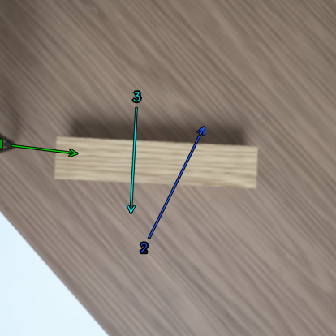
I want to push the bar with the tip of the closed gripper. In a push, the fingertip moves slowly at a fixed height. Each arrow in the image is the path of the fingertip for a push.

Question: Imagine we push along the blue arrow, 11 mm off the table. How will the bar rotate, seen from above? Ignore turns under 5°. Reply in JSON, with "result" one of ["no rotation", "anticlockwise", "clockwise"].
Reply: {"result": "anticlockwise"}
